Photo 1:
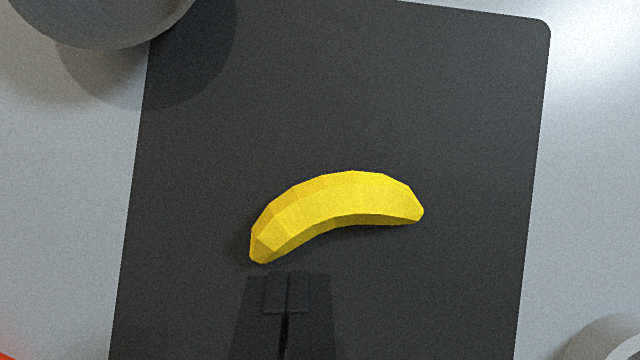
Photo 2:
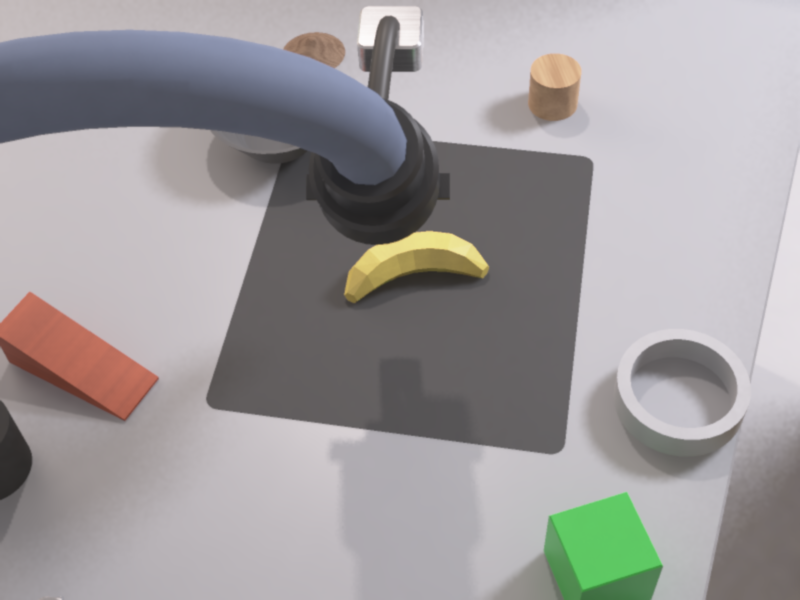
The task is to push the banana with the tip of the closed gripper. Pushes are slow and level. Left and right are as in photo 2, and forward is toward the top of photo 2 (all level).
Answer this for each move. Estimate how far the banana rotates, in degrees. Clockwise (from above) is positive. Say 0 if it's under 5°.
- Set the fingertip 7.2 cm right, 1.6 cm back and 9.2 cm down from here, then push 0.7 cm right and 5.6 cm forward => -31
